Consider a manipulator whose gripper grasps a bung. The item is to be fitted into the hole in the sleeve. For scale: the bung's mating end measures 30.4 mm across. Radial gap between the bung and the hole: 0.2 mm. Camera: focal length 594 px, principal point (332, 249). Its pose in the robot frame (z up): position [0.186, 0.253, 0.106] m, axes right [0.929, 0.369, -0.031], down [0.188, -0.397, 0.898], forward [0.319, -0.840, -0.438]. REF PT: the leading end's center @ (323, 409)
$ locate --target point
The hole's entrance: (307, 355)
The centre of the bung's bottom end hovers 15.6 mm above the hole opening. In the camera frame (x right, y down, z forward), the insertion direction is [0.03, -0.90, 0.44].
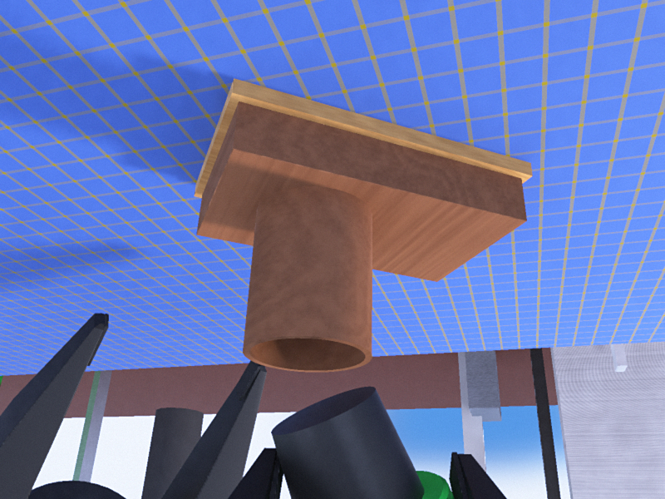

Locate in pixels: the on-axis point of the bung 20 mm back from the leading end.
(354, 488)

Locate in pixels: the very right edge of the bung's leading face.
(375, 388)

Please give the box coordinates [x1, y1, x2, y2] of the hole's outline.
[250, 338, 365, 370]

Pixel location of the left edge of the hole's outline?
(249, 353)

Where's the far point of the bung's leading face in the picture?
(315, 402)

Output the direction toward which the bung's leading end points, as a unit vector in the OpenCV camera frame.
[-0.37, -0.93, 0.06]

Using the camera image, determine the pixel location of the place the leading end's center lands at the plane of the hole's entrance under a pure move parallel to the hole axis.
(325, 347)

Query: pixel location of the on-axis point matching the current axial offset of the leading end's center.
(304, 415)

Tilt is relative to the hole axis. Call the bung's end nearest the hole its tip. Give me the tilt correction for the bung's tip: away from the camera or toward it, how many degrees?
Away from the camera, 22°

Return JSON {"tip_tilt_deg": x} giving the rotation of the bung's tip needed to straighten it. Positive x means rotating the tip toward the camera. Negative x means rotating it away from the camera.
{"tip_tilt_deg": -22}

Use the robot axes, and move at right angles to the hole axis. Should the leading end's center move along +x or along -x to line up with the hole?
-x

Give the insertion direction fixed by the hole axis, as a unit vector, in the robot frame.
[0.00, 0.00, -1.00]

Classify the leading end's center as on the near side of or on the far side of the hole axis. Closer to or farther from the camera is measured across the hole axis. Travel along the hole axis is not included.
Near side

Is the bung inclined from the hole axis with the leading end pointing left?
Yes

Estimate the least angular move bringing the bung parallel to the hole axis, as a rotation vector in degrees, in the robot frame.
[-11, -30, 0]

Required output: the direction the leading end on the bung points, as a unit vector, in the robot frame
[-0.50, 0.18, -0.85]
